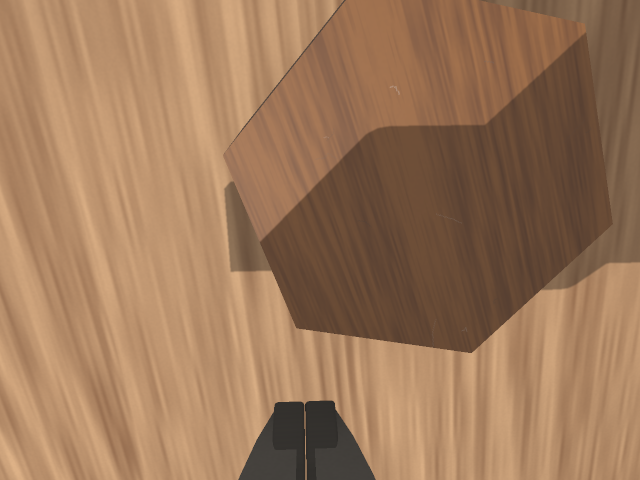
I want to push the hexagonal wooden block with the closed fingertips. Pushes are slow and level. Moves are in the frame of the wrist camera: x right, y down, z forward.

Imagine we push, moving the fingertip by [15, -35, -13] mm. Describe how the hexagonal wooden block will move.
It slides along with almost no turn.
